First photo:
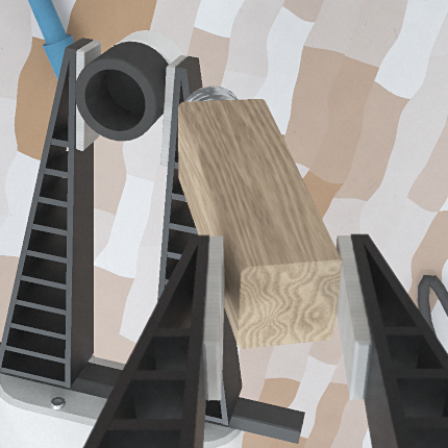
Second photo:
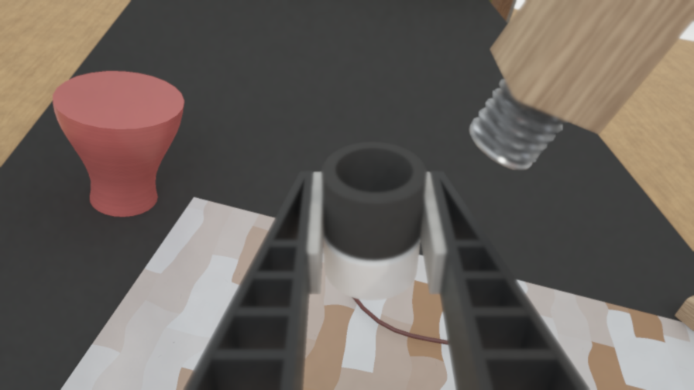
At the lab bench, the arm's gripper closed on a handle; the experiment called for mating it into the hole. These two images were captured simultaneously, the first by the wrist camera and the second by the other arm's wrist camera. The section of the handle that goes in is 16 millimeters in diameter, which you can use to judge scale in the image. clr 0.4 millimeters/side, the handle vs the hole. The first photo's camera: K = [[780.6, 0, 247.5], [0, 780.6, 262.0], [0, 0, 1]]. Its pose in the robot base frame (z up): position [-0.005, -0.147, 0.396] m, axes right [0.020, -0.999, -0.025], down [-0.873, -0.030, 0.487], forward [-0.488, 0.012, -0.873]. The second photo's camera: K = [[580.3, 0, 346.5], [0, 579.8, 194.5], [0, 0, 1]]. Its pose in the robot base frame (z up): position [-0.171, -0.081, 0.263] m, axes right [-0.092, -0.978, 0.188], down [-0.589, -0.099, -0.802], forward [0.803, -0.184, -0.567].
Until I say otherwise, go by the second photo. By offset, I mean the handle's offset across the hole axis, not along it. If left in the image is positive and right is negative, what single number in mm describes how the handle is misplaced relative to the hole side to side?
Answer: -26 mm

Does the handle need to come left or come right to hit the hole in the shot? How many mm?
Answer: Left, 26 mm

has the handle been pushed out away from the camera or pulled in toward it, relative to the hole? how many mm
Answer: pushed out away from the camera, 8 mm

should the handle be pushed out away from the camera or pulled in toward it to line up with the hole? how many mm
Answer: pulled in toward the camera, 8 mm

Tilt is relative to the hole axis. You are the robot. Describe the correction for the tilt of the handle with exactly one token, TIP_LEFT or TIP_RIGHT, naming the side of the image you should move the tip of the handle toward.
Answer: TIP_RIGHT

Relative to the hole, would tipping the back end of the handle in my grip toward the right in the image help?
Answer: No
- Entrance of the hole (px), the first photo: (114, 100)
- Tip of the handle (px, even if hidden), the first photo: (210, 114)
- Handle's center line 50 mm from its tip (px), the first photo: (253, 217)
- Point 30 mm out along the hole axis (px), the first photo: (68, 142)
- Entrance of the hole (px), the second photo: (374, 169)
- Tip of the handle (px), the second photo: (499, 146)
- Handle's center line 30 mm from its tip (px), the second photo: (592, 25)
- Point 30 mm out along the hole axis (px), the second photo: (379, 35)
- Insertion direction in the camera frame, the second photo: [0.00, 0.79, 0.61]
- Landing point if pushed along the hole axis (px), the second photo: (496, 162)
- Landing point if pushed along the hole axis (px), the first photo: (214, 109)
